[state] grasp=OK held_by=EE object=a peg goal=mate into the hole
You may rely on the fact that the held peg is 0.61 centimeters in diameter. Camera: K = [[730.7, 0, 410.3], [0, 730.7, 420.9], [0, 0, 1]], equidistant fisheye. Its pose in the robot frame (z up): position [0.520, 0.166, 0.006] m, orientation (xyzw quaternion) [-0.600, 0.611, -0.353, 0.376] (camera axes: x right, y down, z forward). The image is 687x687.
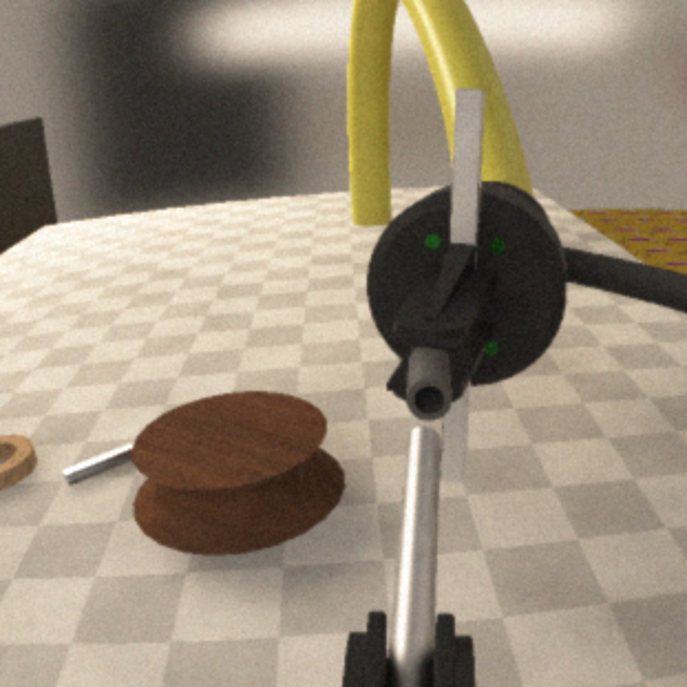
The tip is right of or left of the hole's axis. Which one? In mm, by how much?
left, 1 mm
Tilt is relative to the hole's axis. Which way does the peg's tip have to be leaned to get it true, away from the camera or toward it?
Away
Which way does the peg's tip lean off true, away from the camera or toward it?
Toward
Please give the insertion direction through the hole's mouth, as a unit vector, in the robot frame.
[1.00, -0.02, -0.06]
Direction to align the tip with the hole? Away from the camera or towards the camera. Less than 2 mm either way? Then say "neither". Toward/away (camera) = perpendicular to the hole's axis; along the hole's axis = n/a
neither
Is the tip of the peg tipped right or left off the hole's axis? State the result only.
right
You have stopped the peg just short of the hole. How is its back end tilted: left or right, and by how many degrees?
Left, 2°
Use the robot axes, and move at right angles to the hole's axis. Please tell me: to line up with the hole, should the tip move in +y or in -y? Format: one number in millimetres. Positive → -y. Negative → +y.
+1
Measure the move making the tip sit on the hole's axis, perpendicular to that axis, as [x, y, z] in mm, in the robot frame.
[0.0, -0.9, 0.5]
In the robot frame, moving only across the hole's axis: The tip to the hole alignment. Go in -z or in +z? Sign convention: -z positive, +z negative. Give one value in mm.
-1
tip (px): (424, 440)
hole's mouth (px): (429, 400)
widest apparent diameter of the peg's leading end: 32 px
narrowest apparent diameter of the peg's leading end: 27 px
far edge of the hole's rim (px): (429, 414)
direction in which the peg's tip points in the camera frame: [0.05, -0.53, 0.85]
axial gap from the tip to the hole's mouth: 18 mm
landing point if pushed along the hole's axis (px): (424, 402)
